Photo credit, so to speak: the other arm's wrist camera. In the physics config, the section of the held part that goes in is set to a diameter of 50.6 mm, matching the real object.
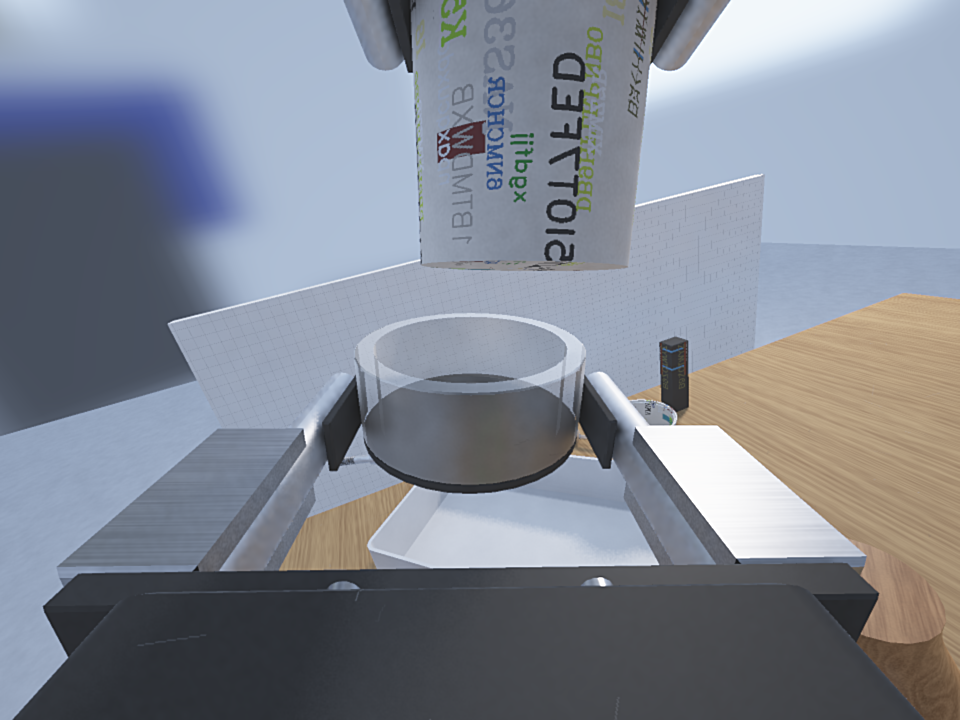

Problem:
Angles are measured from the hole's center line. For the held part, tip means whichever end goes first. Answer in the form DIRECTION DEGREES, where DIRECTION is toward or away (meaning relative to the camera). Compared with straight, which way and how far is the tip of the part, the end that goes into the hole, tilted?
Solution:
toward 11
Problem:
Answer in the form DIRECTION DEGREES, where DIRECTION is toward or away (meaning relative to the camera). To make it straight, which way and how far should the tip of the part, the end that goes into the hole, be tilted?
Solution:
away 11
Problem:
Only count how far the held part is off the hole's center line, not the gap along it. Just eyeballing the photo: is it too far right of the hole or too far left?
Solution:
It's too far right.
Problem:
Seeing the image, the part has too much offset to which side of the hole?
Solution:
The right
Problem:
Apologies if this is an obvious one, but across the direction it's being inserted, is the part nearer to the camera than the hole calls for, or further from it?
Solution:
nearer
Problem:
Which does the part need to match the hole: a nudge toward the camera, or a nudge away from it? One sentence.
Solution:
It needs a nudge away from the camera.
